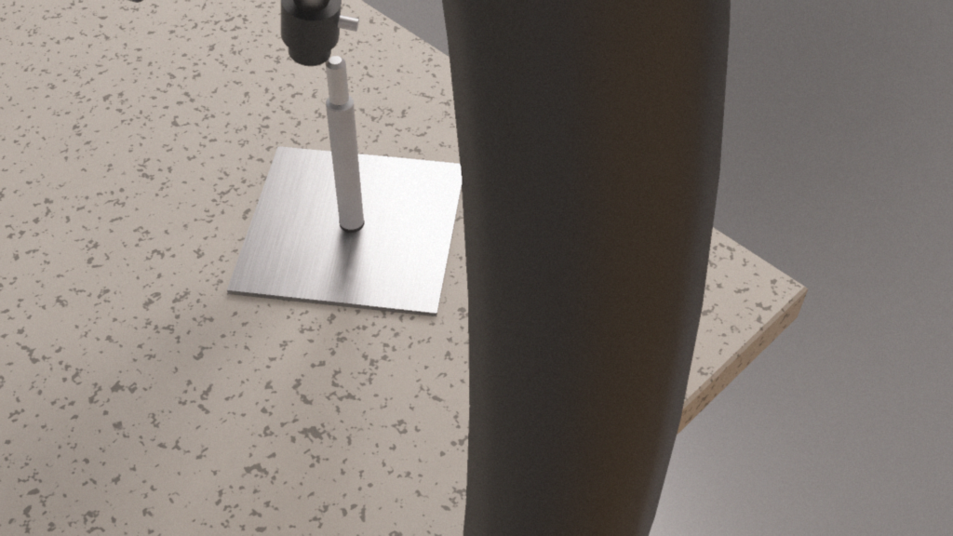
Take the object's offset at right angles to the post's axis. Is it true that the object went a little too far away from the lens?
Yes

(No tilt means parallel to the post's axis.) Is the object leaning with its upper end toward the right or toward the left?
Its upper end is leaning toward the right.

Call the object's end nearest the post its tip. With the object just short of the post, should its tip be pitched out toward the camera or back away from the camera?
Out toward the camera

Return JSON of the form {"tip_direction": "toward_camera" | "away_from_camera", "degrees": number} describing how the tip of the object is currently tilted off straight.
{"tip_direction": "away_from_camera", "degrees": 9.0}

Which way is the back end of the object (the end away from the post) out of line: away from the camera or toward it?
Toward it

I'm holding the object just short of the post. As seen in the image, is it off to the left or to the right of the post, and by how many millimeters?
To the left, 12.2 mm

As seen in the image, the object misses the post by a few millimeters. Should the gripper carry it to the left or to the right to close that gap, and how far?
To the right, 12.2 mm
